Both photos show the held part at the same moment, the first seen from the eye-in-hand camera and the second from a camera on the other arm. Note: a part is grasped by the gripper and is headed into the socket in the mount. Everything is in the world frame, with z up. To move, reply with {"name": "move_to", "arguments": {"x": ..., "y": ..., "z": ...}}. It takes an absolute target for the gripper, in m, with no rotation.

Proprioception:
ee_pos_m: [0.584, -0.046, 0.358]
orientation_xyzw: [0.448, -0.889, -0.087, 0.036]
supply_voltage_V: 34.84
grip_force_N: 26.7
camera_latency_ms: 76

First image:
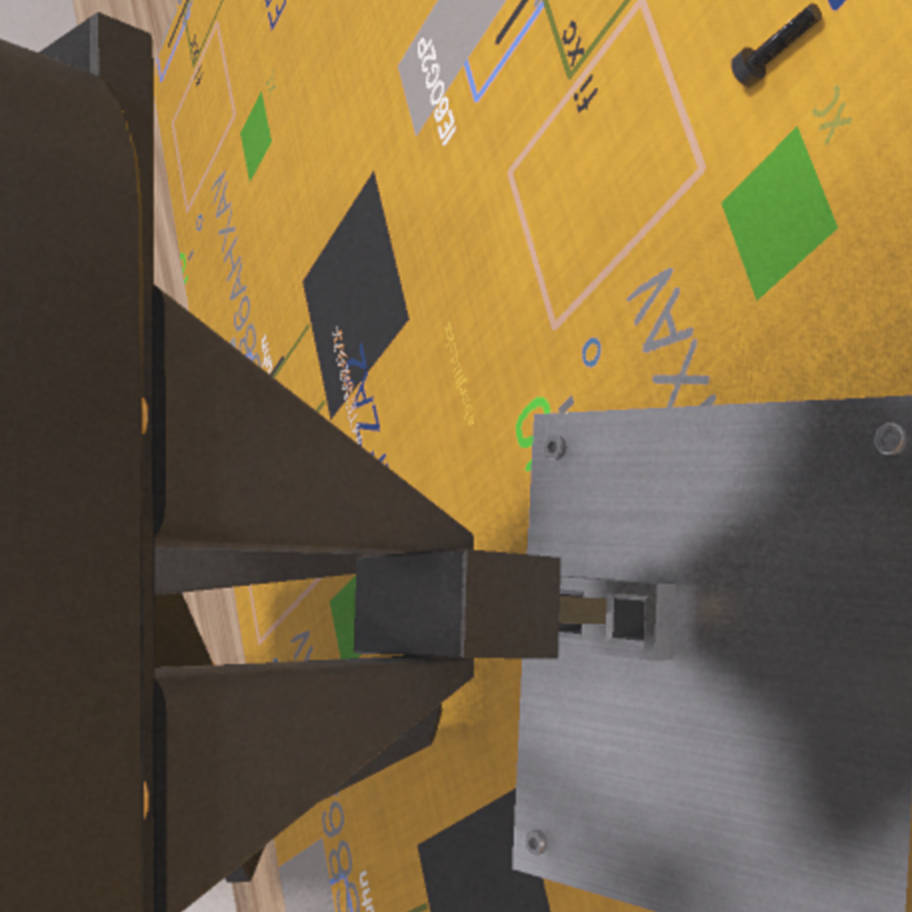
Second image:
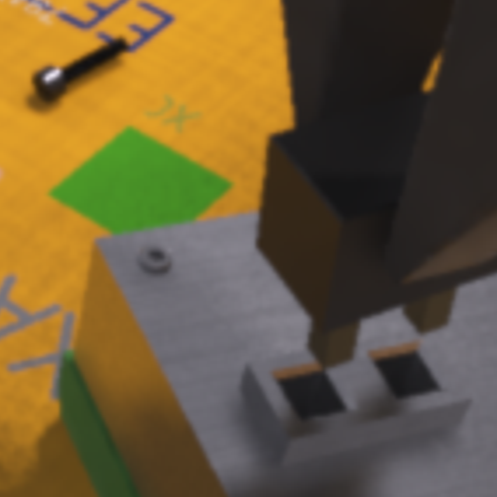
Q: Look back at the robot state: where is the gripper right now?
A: [0.584, -0.046, 0.358]
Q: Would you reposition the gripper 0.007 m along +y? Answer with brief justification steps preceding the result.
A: Now at [0.584, -0.046, 0.358]
Move by [0.000, 0.007, 0.000]
x: 0.584 + 0.000 = 0.584
y: -0.046 + 0.007 = -0.039
z: 0.358 + 0.000 = 0.358
Answer: {"name": "move_to", "arguments": {"x": 0.584, "y": -0.039, "z": 0.358}}
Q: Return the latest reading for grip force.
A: 26.7 N
